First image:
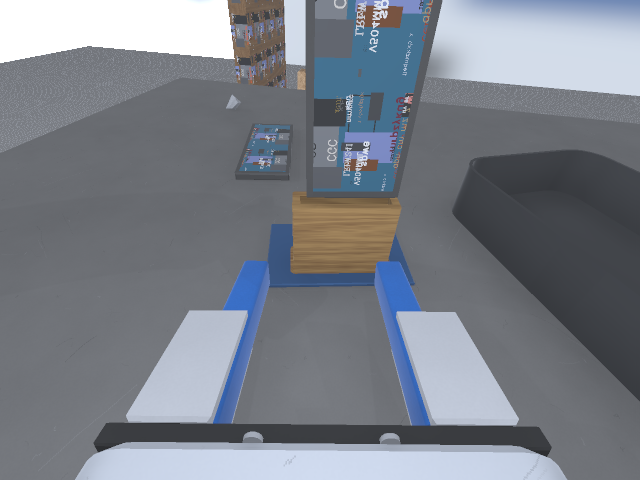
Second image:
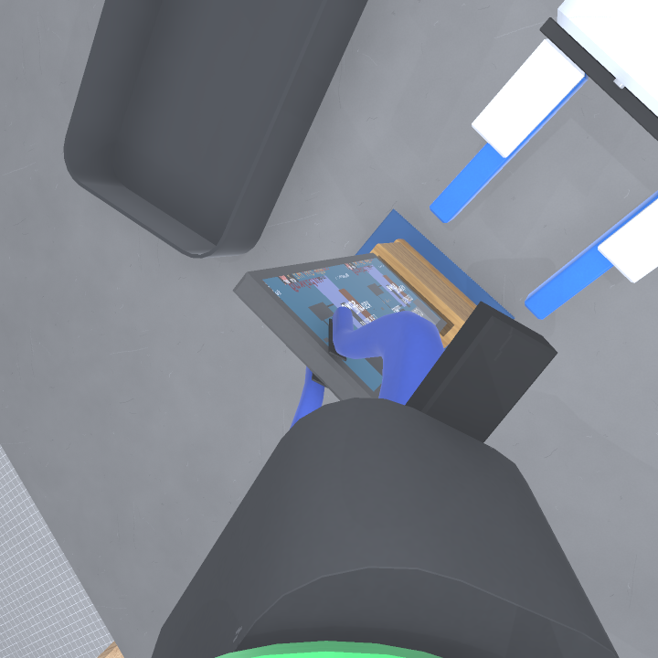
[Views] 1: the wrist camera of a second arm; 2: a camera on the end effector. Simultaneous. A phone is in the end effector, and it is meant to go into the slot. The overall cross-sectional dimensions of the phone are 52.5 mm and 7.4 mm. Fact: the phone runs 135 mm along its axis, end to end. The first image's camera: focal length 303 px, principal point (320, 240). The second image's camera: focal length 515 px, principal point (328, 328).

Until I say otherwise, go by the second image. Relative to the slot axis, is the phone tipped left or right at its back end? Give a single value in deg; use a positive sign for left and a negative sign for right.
-1
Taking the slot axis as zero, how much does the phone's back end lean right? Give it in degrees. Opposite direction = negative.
1
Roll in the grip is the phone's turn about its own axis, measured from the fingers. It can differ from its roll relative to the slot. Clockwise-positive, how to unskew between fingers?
-10°
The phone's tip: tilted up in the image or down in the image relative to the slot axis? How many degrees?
0 deg
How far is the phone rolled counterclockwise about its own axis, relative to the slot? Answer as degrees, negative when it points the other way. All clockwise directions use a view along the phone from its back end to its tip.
-1
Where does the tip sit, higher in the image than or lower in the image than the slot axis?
higher
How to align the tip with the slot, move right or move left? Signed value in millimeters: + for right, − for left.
2.2
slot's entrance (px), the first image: (345, 199)
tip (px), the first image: (351, 195)
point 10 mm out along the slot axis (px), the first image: (347, 185)
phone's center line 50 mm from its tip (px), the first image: (361, 105)
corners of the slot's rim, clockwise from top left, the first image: (300, 195), (389, 196), (392, 204), (300, 203)
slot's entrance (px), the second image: (410, 295)
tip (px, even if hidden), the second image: (405, 292)
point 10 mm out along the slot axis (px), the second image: (406, 297)
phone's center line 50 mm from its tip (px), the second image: (380, 305)
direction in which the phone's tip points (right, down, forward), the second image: [0.35, -0.18, 0.92]
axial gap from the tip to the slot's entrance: 3.1 mm
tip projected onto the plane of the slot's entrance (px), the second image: (406, 291)
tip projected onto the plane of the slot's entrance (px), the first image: (350, 200)
